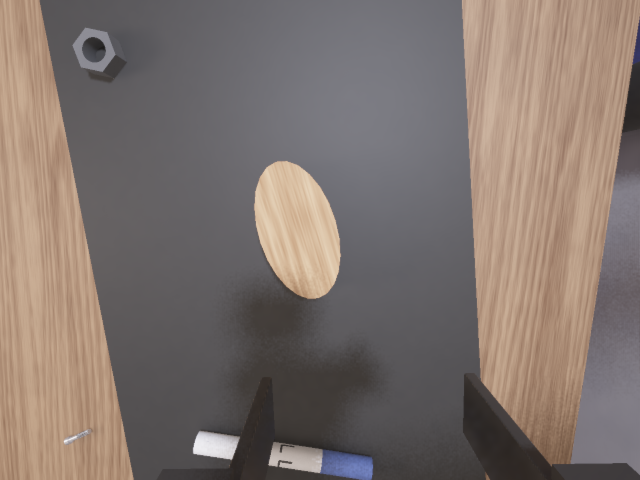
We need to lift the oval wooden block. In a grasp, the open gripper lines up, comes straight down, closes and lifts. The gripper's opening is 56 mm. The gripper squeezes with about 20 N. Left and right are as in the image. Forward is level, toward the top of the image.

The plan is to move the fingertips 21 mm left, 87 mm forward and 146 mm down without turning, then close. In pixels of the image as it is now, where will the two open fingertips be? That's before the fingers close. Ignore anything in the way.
[273, 159] and [354, 156]

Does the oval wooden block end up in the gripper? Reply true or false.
false

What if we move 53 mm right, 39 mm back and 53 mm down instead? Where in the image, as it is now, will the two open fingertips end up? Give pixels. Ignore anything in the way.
[405, 415] and [527, 413]
